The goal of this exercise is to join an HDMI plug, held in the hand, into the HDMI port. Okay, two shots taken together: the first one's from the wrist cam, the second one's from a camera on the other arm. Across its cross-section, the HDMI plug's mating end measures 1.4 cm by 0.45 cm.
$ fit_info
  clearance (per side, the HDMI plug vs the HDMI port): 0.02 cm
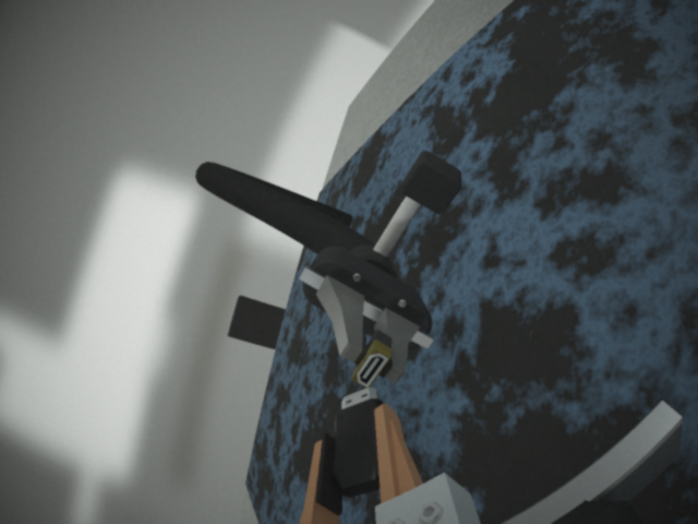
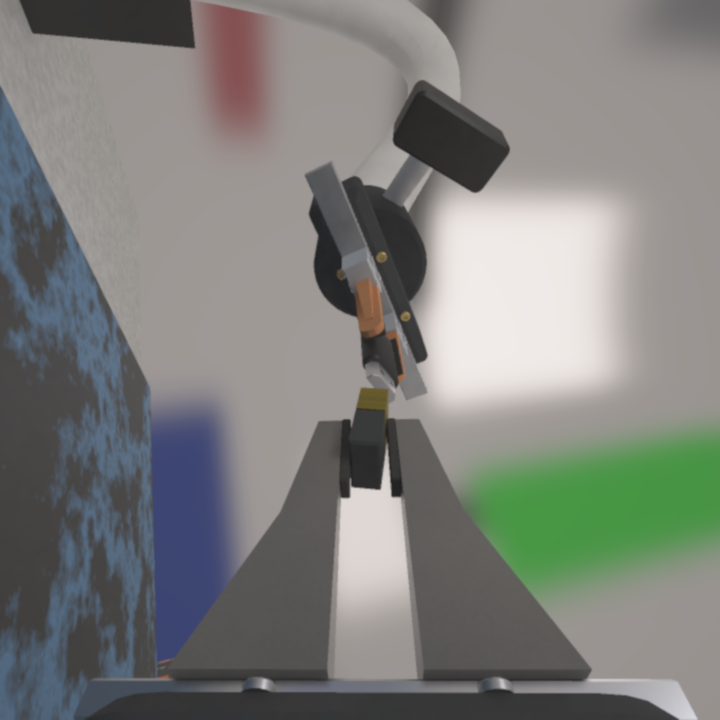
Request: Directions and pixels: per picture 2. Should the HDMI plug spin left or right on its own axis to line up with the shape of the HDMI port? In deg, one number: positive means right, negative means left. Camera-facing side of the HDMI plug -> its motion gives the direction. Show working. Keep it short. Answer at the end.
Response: Across its tip, its midline runs from (377, 391) to (388, 385)
Matched to the HDMI port, that would run from (376, 388) to (389, 388)
So it's rolled about 33° left
Answer: 33

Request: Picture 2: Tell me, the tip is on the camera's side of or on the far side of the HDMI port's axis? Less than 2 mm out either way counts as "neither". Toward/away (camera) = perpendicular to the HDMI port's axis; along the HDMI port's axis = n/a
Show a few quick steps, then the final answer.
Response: Picture 2: tip at (382, 388), HDMI port at (374, 411)
Picture 1: tip at (359, 396), HDMI port at (370, 369)
Let g be the gap along the axis, d the offset away from picture 2's camera, and s the offset to the right in picture 2
s ≈ 1.3 mm
In picture 2 it looks 8.3 mm out along the axis: 0.63 g - 0.77 d + 0.01 s = 8.3
In picture 1 it looks 10.8 mm out along the axis: 0.45 g + 0.87 d - 0.2 s = 10.8
Solving: g = 17.6 mm, d = 3.6 mm
Answer: Far side

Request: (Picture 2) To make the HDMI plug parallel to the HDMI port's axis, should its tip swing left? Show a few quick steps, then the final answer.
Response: Tip at (382, 388)
30 mm back along its center line: (377, 346)
If it were straight, that would be at (389, 345)
The difference has a component of 12.4 px left
At about 2.47 px/mm, that's 12.4 / 2.47 = 5.0 mm
Its tail end leans asin(5.0 / 30) = 10° that way, so its tip points right
Answer: Yes

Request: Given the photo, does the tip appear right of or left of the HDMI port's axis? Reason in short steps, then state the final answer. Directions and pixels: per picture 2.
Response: Tip at (382, 388), HDMI port at (374, 411)
Gap along the axis ≈ 17.5 mm
Pushed straight in, it lands at (377, 420)
Its miss has a component of 4.0 px right
Scale that way ≈ 3.19 px/mm
Offset = 4.0 / 3.19 = 1.3 mm
Answer: Right

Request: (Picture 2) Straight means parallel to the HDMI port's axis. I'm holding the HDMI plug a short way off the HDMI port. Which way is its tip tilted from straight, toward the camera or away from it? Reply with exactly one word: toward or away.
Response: toward
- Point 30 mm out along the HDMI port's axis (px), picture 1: (362, 408)
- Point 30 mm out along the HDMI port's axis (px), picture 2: (384, 360)
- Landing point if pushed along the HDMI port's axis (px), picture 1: (364, 374)

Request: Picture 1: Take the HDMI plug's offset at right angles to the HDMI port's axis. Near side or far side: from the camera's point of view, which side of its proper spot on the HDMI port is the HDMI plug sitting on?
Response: Far side

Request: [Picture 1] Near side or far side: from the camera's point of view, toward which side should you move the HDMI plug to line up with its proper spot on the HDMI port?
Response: Near side
